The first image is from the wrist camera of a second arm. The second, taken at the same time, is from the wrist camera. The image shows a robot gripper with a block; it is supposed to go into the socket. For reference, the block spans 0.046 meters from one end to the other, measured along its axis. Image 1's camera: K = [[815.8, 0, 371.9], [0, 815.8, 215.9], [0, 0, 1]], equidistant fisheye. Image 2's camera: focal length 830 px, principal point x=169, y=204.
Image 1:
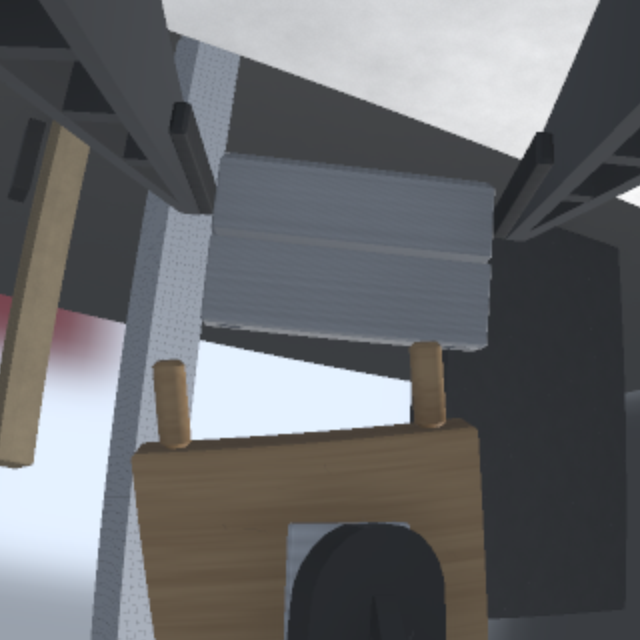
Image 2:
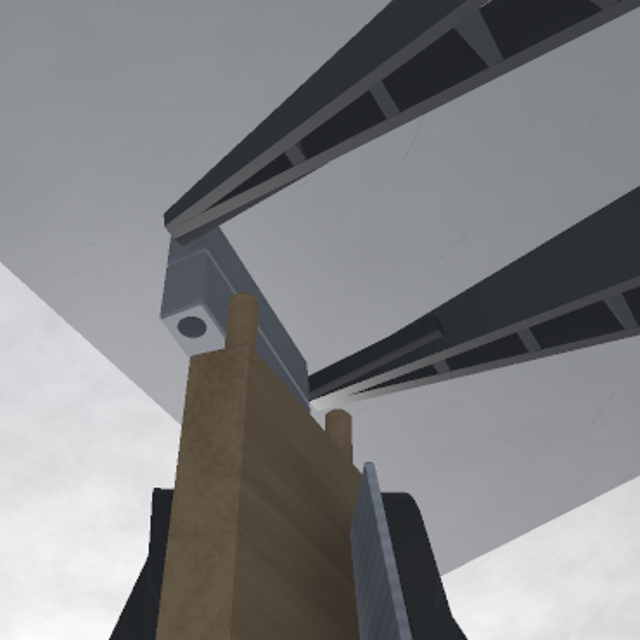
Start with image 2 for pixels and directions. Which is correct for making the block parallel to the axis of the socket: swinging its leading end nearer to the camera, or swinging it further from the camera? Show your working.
Leading end at x=294, y=360
30 mm back along its center line: x=290, y=574
If it were straight, that would be at x=305, y=548
The difference has a component of 32.0 px further from the camera
At about 4.95 px/mm, that's 32.0 / 4.95 = 6.5 mm
Its rear end leans asin(6.5 / 30) = 13° that way, so its leading end points nearer to the camera
=> further
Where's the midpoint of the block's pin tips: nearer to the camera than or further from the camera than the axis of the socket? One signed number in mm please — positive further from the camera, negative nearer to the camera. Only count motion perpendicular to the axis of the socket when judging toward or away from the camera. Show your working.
Image 2: leading end at x=294, y=360, socket at x=241, y=395
Image 1: leading end at x=297, y=352, socket at x=343, y=337
Let g be the gap along the axis, d the offset away from image 2's camera, and s the offset to the right in image 2
s ≈ 8.1 mm
In image 2 it looks -5.2 mm out along the axis: 0.74 g + 0.68 d - 0.03 s = -5.2
In image 1 it looks 2.3 mm out along the axis: 1.0 g + 0.05 d - 0.08 s = 2.3
Solving: g = 3.5 mm, d = -11.1 mm
=> -11.1
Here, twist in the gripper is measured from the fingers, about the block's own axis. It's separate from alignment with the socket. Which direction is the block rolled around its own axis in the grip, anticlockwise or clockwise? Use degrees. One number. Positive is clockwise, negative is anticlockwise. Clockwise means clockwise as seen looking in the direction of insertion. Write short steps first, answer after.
Across its leading end, its midline runs from x=282, y=363 to x=307, y=358
Square in the fingers, that would run from x=281, y=359 to x=308, y=362
So it's rolled about 31° anticlockwise
=> -31
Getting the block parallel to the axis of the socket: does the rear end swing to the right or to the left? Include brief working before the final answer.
Leading end at x=294, y=360
30 mm back along its center line: x=290, y=574
If it were straight, that would be at x=305, y=548
The difference has a component of 14.6 px to the left
At about 8.59 px/mm, that's 14.6 / 8.59 = 1.7 mm
Its rear end leans asin(1.7 / 30) = 3° that way, so its leading end points to the right
=> right
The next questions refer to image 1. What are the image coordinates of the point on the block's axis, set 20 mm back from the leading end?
x=310, y=508
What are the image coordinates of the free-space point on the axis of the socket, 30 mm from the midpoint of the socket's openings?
x=325, y=551
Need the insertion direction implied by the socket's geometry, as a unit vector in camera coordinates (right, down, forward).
[0.08, -0.97, 0.24]
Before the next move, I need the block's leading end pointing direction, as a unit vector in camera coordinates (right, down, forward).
[-0.07, -0.99, 0.07]
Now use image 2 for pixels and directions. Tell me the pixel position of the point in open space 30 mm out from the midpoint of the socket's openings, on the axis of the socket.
x=238, y=574
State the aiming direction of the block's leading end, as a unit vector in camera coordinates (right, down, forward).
[0.12, -0.73, 0.67]
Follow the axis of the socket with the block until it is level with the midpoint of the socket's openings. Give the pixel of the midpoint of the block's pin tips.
x=293, y=344
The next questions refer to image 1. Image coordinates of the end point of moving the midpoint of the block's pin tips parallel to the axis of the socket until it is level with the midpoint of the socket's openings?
x=299, y=324
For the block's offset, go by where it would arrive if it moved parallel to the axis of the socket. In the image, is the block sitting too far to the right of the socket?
No
